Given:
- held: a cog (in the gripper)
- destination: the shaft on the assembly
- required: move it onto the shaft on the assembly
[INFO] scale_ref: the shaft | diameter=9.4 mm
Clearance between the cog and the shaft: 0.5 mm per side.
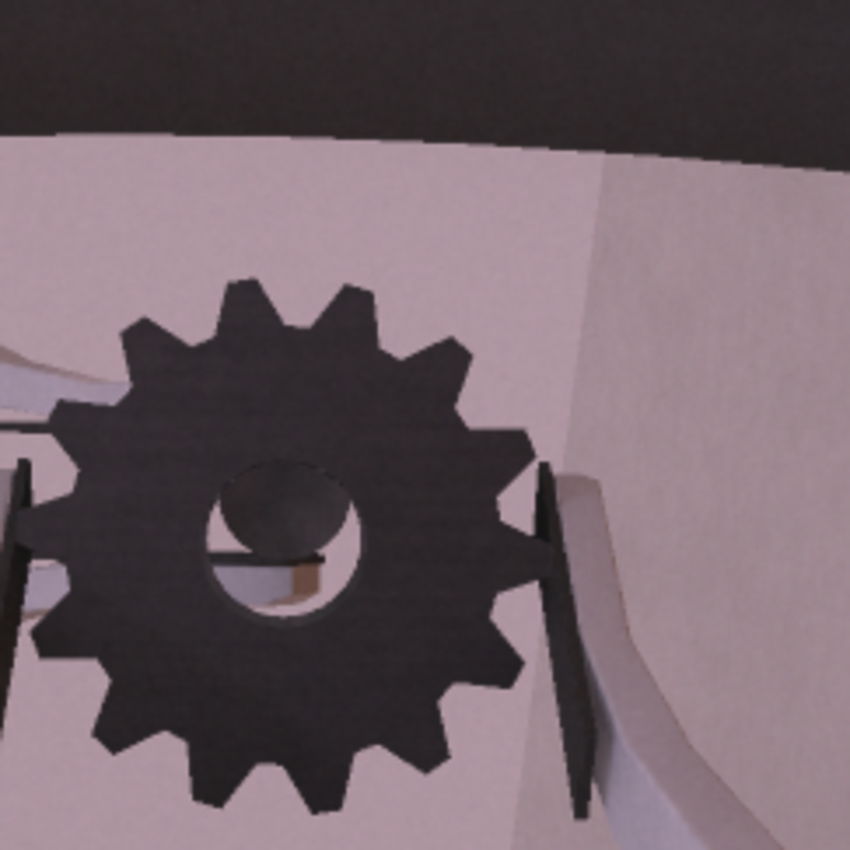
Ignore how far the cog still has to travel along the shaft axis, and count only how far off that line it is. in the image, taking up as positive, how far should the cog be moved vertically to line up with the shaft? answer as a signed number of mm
+3 mm

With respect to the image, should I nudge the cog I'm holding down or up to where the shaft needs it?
up
